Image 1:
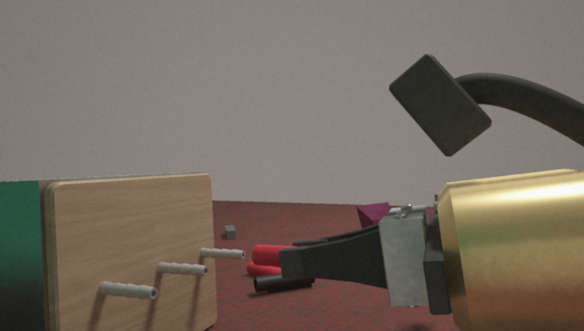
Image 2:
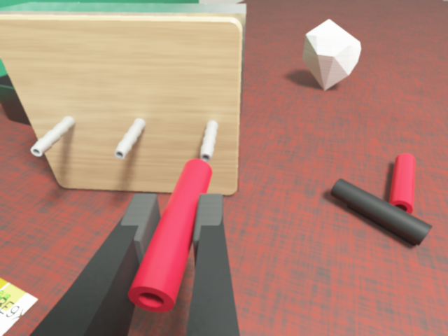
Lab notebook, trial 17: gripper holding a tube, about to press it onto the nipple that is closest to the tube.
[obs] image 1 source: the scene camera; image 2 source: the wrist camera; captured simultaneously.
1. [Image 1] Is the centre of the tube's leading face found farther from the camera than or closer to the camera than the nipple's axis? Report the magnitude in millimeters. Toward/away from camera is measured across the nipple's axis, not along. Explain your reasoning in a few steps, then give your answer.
Image 1: leading end at (256, 255), nipple at (243, 254)
Image 2: leading end at (198, 170), nipple at (205, 157)
Let g be the gap along the axis, d the offset away from image 1's camera, and s the offset downward in image 1
s ≈ -0.3 mm
In image 1 it looks 6.9 mm out along the axis: 0.87 g + 0.5 d = 6.9
In image 2 it looks -1.6 mm across the axis (right is positive): 1.0 d - 0.03 s = -1.6
Solving: g = 8.9 mm, d = -1.6 mm
Answer: closer, 1.6 mm
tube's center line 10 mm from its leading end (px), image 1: (273, 256)
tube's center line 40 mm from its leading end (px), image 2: (161, 270)
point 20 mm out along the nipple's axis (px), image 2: (198, 193)
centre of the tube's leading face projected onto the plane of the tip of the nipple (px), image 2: (201, 156)
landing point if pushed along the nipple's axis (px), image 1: (241, 254)
